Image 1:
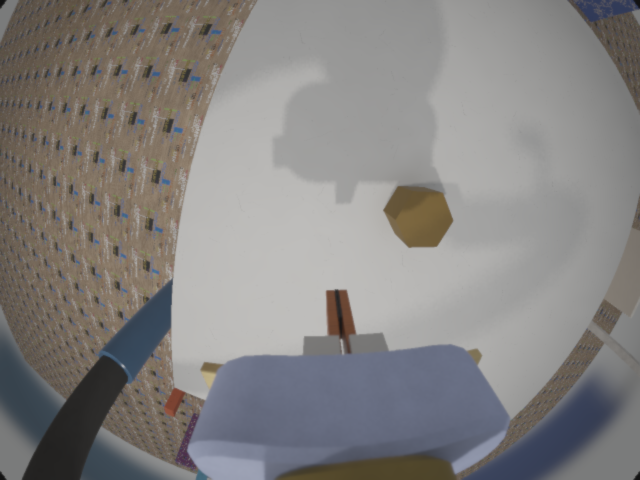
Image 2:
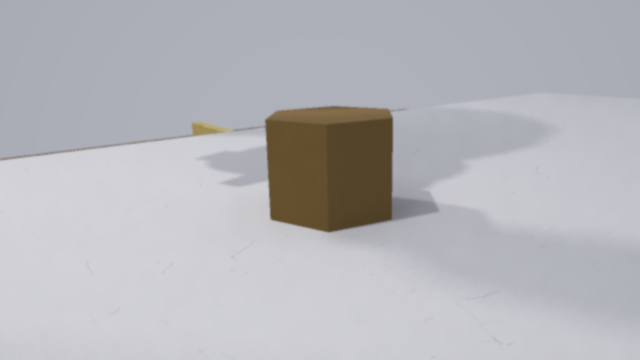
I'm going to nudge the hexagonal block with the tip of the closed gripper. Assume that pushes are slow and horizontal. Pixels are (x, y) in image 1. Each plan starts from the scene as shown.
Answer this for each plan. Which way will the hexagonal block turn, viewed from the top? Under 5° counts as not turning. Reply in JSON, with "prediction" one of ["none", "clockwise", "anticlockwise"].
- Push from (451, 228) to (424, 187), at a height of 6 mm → {"prediction": "anticlockwise"}
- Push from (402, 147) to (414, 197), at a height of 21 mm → {"prediction": "none"}
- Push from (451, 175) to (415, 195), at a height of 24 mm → {"prediction": "anticlockwise"}
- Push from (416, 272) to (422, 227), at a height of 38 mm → {"prediction": "none"}
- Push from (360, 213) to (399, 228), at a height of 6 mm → {"prediction": "anticlockwise"}
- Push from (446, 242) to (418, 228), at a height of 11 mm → {"prediction": "clockwise"}
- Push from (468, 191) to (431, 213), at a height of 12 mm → {"prediction": "clockwise"}
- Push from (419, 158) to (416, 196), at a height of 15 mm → {"prediction": "none"}
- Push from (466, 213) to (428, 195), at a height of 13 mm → {"prediction": "anticlockwise"}
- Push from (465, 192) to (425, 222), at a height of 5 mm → {"prediction": "clockwise"}
